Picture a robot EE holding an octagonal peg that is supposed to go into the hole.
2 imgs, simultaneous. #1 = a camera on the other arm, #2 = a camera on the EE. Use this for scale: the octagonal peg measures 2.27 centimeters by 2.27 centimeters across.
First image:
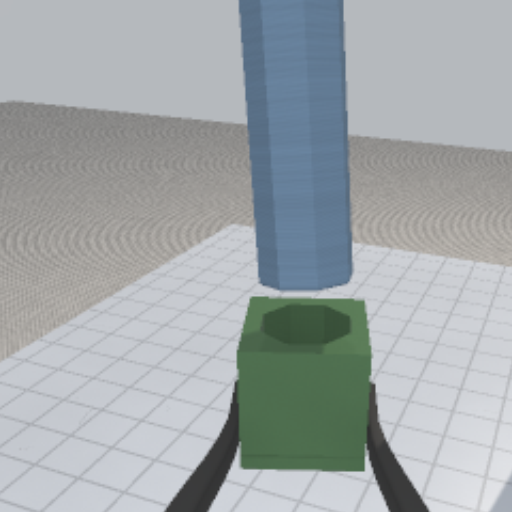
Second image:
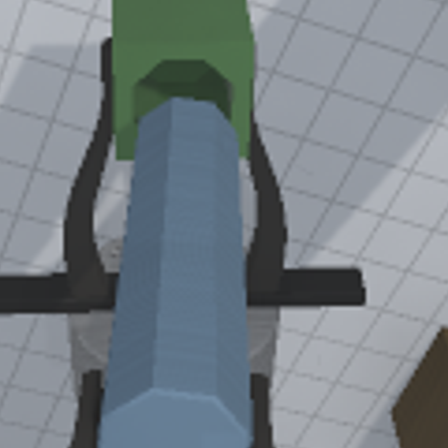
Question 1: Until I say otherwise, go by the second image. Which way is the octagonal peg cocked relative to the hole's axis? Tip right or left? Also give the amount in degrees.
3° right
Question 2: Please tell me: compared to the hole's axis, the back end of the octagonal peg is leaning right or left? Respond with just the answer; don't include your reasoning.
left
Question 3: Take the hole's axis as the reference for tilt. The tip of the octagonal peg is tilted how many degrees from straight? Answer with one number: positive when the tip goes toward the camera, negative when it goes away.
-10°
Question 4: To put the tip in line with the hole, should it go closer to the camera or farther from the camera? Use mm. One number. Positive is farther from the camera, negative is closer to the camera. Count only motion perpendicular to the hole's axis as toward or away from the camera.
-2.5
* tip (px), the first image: (306, 280)
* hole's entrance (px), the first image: (306, 323)
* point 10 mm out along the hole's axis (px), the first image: (306, 288)
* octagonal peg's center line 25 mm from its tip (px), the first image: (301, 181)
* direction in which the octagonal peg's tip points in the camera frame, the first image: [0.05, 0.96, 0.26]
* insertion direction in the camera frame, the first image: [-0.02, 0.91, 0.41]
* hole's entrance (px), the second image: (182, 103)
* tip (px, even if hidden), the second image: (185, 143)
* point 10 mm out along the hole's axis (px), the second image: (185, 126)
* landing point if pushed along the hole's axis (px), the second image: (182, 112)
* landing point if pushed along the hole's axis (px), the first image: (306, 327)
